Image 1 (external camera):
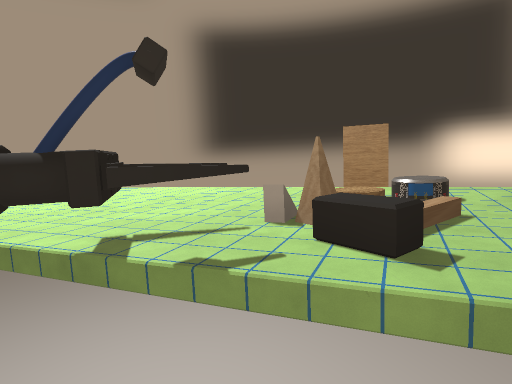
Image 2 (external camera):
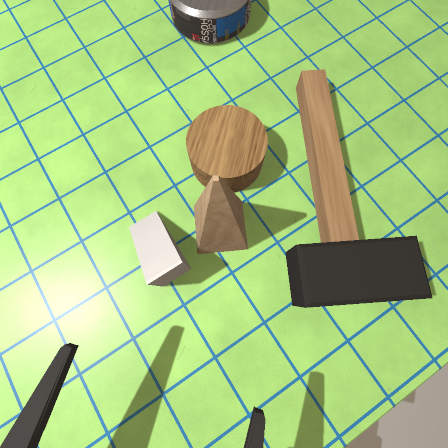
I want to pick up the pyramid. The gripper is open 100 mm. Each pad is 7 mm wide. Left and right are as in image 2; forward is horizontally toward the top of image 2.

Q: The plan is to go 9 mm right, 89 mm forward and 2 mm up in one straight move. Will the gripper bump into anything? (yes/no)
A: no
